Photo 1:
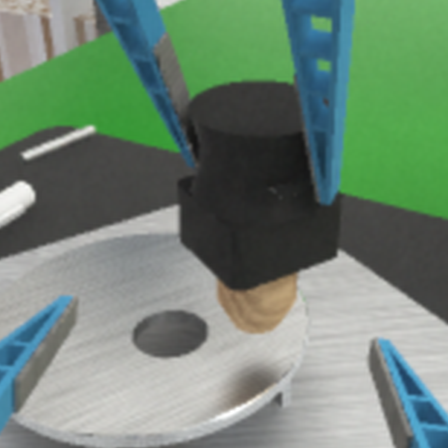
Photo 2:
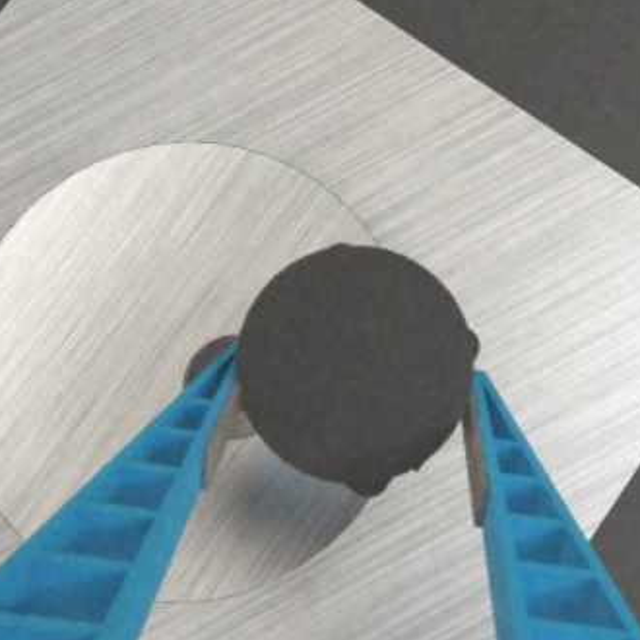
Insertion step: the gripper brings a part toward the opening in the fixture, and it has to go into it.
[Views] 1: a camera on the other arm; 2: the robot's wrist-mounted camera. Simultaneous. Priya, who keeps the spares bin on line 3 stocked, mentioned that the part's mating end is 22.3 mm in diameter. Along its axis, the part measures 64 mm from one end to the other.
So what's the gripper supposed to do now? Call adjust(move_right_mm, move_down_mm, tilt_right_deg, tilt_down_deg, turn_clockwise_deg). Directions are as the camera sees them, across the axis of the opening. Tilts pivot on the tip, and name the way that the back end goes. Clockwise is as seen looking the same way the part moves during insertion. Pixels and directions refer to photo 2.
adjust(-27.3, 2.3, -2, 0, 0)
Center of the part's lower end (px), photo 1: (256, 318)
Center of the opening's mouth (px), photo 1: (170, 333)
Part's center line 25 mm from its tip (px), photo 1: (257, 244)
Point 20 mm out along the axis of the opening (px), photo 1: (165, 278)
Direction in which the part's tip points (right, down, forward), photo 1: [0.01, 0.84, 0.54]
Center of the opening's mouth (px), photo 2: (234, 386)
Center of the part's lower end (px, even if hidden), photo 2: (355, 374)
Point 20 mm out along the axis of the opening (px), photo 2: (218, 384)
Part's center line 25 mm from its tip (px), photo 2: (355, 370)
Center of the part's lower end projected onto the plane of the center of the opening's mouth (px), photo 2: (356, 376)
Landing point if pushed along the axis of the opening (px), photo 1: (256, 349)
